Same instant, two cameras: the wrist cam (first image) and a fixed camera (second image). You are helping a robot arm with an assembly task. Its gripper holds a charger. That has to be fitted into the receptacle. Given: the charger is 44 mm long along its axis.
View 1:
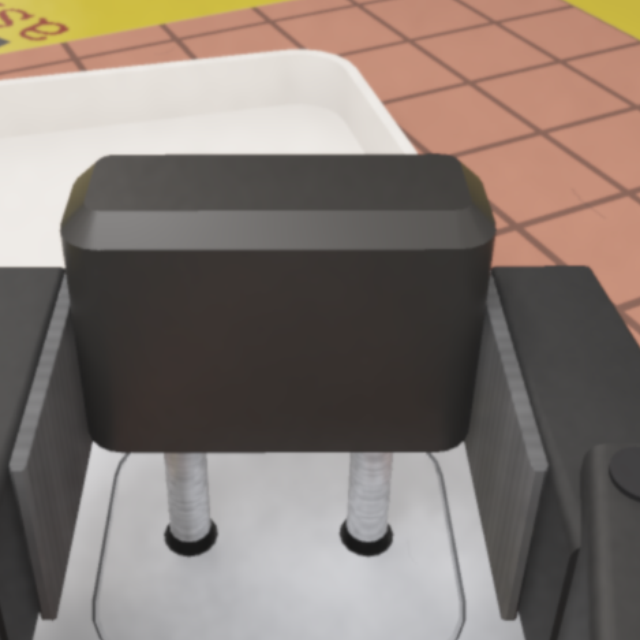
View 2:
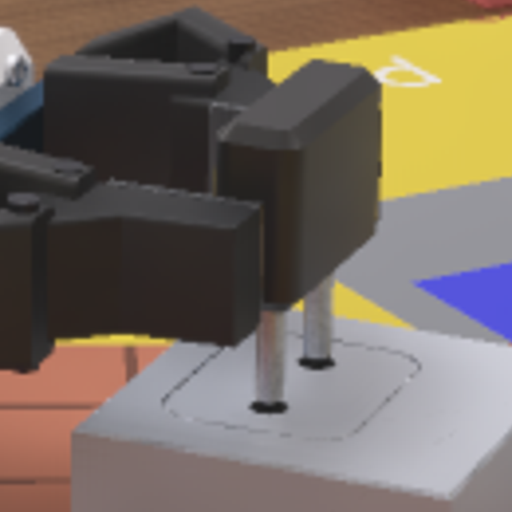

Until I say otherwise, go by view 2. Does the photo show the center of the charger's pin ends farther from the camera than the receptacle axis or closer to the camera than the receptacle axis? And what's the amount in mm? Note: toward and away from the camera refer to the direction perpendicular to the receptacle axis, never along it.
0 mm

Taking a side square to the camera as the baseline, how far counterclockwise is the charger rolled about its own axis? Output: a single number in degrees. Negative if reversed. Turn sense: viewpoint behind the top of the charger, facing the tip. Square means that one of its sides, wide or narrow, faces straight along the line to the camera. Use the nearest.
-21

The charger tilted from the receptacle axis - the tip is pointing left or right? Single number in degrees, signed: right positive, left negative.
0

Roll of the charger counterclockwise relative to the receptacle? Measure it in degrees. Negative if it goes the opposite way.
0
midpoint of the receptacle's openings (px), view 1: [278, 534]
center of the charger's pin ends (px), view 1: [278, 527]
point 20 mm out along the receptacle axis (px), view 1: [278, 398]
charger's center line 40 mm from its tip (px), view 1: [277, 220]
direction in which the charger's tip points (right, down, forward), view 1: [0.00, 0.84, 0.53]
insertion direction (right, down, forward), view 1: [0.00, 0.84, 0.54]
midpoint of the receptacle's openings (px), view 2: [292, 384]
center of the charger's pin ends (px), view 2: [293, 378]
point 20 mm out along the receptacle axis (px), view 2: [296, 257]
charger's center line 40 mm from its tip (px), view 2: [300, 120]
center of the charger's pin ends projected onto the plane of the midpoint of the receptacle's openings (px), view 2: [293, 384]
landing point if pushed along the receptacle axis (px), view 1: [278, 533]
